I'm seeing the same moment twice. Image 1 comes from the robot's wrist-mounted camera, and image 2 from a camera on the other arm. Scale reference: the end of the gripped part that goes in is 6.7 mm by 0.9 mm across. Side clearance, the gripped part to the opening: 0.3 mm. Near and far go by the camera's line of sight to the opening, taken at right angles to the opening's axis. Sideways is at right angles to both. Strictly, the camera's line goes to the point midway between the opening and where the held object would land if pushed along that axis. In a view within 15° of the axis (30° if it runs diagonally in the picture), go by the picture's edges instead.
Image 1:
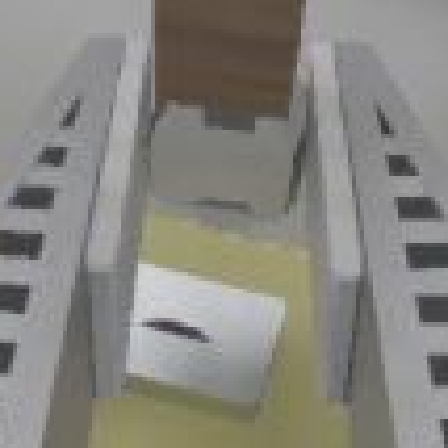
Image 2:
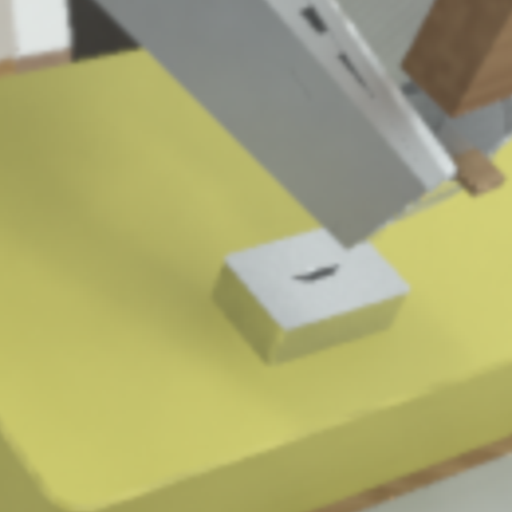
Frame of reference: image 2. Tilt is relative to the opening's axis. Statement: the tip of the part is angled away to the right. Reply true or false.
false
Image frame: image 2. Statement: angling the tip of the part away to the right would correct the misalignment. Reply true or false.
true
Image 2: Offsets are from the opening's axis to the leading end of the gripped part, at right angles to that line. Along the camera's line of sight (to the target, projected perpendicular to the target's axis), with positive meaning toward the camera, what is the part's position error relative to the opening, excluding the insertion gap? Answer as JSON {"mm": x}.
{"mm": 7}
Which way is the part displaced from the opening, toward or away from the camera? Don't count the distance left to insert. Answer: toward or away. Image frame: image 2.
toward
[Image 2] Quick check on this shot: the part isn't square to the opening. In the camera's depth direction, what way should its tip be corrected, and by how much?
Toward the camera, 1.8°
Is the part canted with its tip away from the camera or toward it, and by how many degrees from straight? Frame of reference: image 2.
Tip away from the camera, 1.8°
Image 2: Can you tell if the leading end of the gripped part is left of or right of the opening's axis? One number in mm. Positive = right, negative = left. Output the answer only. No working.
4
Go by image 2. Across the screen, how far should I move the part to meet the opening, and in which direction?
4 mm to the left
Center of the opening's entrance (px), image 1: (179, 328)
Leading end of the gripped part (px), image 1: (224, 228)
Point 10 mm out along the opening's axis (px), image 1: (177, 293)
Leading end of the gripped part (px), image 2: (369, 240)
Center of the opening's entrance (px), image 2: (318, 273)
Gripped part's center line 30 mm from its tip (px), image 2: (471, 59)
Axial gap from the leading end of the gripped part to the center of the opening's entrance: 14 mm
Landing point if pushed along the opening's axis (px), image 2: (333, 317)
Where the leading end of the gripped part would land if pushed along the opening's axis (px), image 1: (222, 282)
